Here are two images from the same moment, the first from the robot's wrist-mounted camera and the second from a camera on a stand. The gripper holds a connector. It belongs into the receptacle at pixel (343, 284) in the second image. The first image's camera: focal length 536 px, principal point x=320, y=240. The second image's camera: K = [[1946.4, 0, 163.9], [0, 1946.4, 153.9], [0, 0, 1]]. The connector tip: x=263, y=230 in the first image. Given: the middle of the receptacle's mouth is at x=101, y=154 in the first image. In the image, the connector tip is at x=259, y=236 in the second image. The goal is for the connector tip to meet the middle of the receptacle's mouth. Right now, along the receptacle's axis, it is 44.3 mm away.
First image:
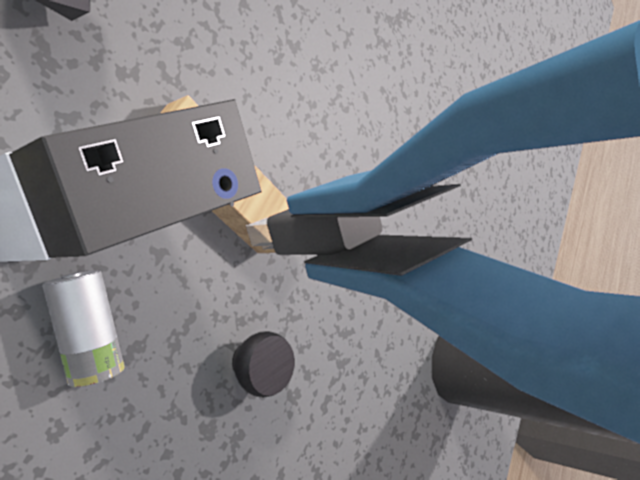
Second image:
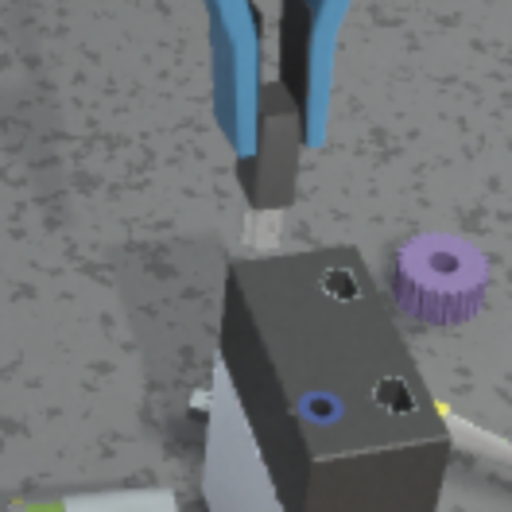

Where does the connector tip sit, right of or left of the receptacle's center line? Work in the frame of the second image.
Left

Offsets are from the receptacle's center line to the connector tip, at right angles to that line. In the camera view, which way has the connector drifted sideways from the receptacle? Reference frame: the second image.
To the left

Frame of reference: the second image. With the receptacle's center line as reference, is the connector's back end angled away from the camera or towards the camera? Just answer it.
Away

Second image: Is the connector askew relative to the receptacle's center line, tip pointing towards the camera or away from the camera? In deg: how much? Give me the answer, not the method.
Towards, 4°
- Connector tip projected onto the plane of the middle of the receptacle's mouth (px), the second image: x=245, y=355
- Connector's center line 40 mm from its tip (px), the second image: x=272, y=109

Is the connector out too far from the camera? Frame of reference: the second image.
No

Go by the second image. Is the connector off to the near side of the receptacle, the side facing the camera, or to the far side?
near

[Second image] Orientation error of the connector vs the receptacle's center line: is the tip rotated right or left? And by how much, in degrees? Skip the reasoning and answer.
Right, 1°

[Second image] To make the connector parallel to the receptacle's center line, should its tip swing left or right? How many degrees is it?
Left, 1°
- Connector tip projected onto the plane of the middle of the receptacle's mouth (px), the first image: x=188, y=236
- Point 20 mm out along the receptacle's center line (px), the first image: x=128, y=144
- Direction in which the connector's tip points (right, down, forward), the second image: [-0.05, 0.81, 0.58]
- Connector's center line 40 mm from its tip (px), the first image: x=351, y=223
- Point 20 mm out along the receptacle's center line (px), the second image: x=351, y=232
